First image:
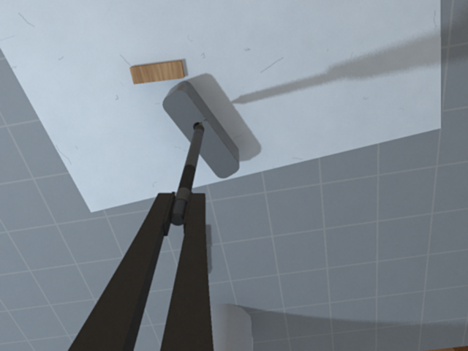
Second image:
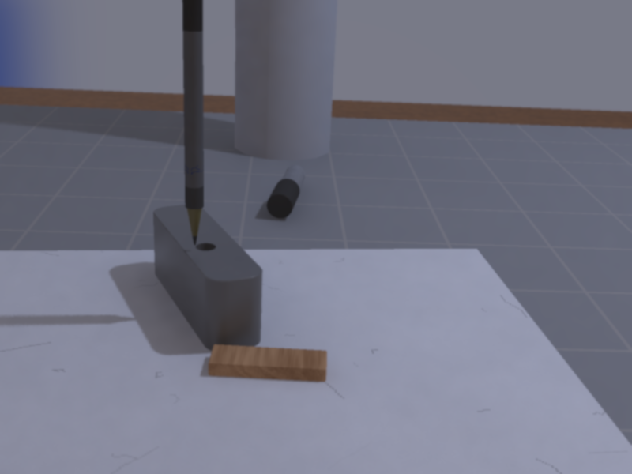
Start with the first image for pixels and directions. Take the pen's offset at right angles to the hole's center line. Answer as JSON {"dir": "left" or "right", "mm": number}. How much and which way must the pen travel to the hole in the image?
{"dir": "left", "mm": 1.6}

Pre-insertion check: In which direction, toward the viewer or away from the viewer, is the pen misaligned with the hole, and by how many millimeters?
Toward the viewer, 6.1 mm
